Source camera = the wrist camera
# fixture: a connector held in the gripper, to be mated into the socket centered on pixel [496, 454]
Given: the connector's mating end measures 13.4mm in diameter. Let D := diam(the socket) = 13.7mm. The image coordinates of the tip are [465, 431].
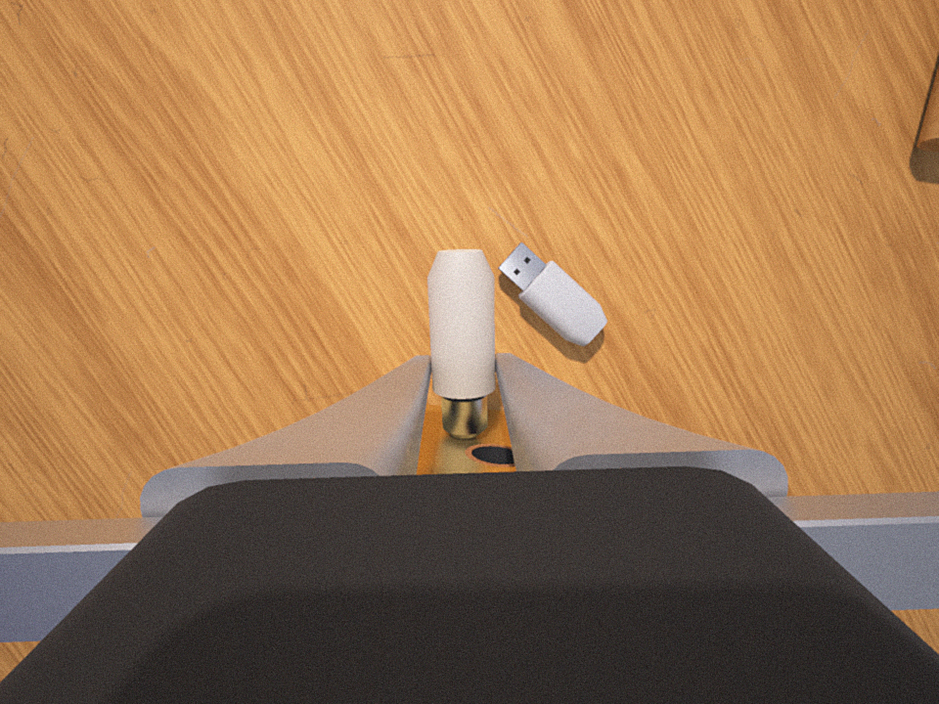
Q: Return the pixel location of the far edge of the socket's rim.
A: [496, 446]
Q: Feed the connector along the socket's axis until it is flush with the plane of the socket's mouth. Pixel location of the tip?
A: [464, 434]
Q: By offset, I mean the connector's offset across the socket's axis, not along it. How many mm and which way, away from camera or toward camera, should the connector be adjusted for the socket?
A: 14.6 mm toward the camera.
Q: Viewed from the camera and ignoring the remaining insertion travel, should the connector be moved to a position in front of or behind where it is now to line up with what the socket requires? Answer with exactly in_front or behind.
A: in_front
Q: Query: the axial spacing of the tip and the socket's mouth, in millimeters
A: 0.9 mm
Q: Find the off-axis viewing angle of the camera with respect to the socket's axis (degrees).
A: 70.1 degrees
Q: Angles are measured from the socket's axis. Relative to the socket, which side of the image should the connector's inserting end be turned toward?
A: Left
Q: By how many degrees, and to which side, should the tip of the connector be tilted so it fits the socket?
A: 5.9° to the left
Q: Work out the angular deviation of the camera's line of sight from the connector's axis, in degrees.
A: 65.4 degrees
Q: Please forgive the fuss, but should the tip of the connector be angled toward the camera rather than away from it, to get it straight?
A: Yes
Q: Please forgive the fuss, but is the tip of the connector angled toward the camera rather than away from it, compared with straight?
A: No
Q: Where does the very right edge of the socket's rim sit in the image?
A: [522, 457]
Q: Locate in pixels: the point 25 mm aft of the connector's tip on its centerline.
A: [462, 351]
